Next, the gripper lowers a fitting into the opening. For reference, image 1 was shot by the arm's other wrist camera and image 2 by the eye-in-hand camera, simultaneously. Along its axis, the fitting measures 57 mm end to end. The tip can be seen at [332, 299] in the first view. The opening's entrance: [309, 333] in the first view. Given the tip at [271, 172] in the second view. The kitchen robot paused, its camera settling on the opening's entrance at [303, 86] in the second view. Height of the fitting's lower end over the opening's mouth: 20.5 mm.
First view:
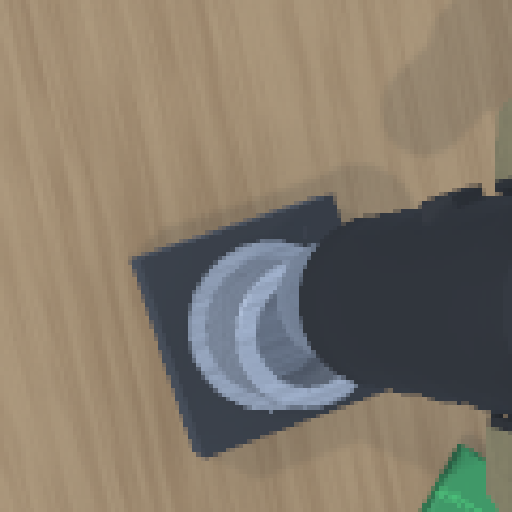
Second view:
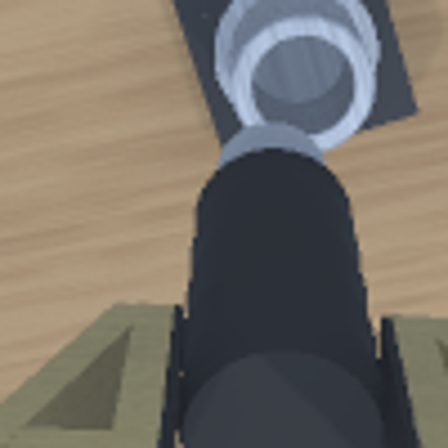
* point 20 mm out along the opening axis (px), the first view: [367, 345]
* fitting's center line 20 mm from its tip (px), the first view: [401, 301]
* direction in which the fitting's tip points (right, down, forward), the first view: [-0.25, -0.02, 0.97]
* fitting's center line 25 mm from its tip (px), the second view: [275, 265]
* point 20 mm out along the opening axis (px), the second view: [315, 137]
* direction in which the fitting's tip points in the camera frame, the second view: [0.01, -0.32, 0.95]
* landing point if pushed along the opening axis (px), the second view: [264, 117]
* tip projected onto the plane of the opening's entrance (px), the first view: [277, 293]
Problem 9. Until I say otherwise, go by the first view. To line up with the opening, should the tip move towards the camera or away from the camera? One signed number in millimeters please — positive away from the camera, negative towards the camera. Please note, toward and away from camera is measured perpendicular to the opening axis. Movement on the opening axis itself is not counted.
4.6
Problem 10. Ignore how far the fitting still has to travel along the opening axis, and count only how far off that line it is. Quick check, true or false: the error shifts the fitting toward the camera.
True
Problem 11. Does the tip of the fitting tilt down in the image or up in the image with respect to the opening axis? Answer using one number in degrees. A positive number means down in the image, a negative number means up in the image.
1
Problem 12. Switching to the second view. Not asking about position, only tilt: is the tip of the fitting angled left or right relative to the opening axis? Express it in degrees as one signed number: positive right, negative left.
2
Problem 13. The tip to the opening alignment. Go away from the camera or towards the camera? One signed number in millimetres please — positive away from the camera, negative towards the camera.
-2.9
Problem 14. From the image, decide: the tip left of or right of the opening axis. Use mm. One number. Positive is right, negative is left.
-5.4
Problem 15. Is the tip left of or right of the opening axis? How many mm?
5.4 mm left
